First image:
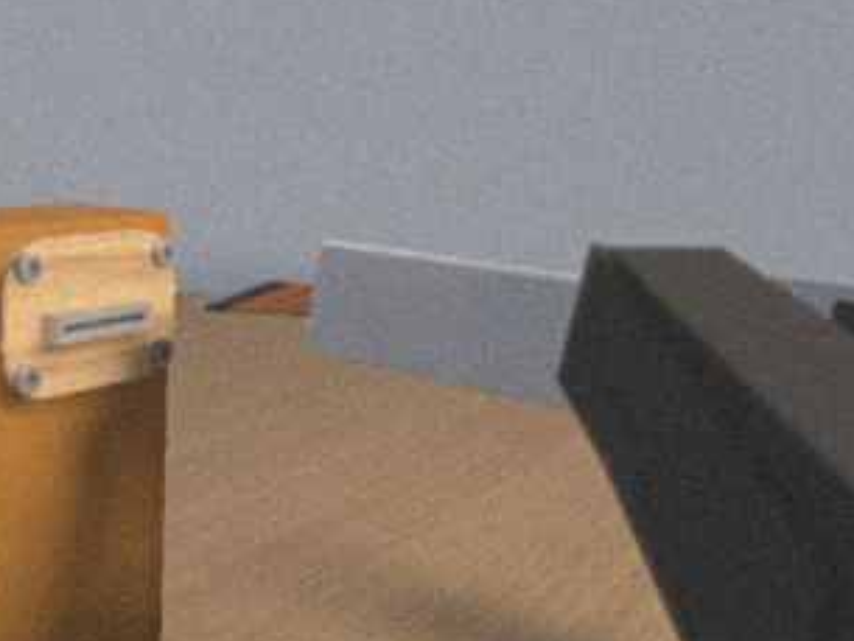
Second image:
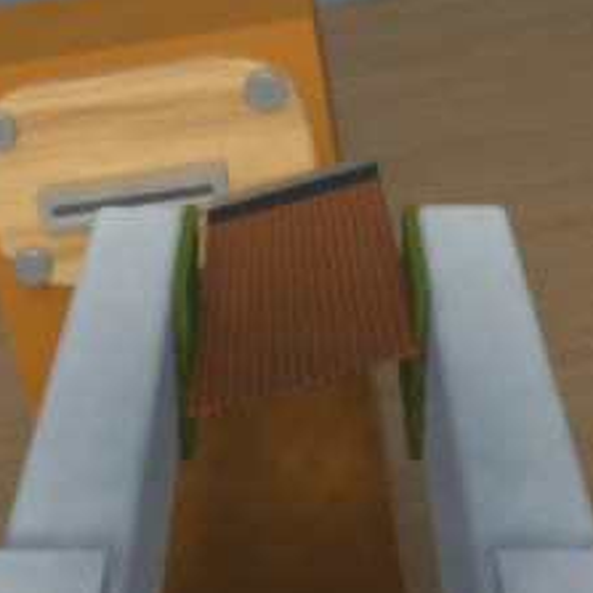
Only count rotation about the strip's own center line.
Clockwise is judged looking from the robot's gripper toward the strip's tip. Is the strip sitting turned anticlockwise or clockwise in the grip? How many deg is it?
anticlockwise, 15.9 degrees
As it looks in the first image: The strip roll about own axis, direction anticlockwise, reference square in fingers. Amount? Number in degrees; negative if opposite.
15.9
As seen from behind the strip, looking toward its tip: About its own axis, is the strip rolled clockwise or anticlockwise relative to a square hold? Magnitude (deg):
anticlockwise, 15.9 degrees
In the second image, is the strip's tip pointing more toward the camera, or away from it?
away
